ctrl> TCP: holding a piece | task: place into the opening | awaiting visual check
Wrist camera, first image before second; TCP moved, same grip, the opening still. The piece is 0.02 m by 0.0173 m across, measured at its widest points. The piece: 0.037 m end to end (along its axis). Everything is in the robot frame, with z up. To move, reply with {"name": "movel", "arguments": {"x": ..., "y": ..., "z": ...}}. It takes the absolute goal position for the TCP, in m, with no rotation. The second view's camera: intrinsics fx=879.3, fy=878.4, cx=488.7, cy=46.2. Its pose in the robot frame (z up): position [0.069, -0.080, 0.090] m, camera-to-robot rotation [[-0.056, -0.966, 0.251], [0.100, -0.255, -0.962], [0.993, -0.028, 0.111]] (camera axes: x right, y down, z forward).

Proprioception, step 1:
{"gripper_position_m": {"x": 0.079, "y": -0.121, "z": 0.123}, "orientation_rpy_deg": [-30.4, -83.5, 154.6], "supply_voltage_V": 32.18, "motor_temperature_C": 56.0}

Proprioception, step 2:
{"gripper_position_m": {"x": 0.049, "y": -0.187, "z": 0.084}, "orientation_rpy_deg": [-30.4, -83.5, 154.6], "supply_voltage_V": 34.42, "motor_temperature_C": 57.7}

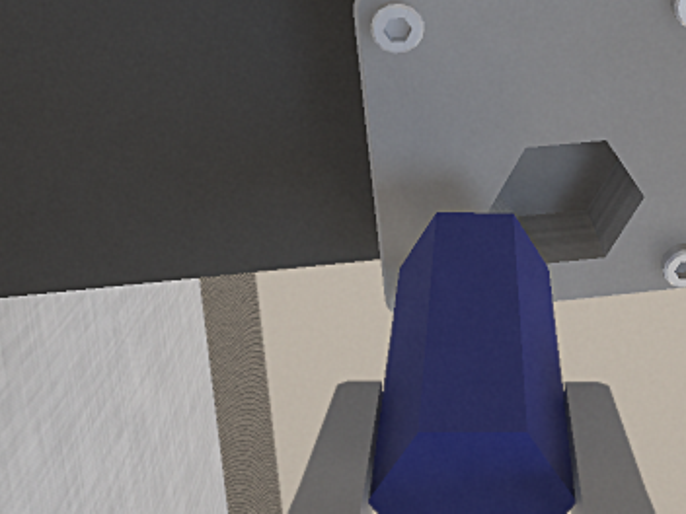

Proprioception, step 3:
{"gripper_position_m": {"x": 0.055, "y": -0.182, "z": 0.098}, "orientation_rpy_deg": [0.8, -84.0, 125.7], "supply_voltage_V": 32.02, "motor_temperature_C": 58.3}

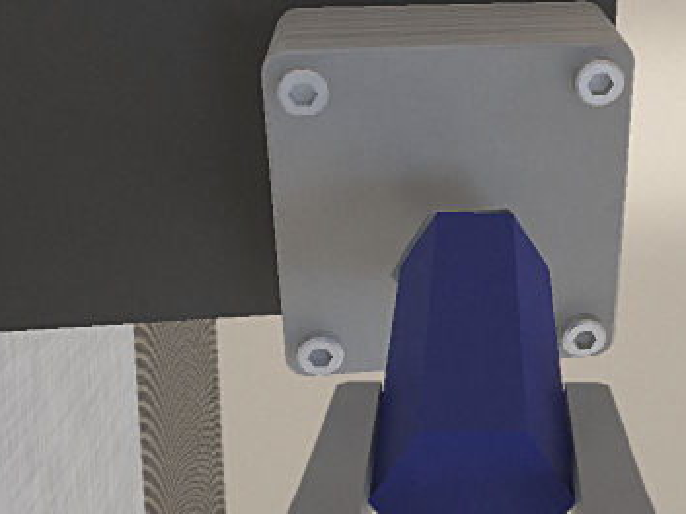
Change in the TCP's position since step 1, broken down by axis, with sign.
{"x": -0.024, "y": -0.061, "z": -0.025}
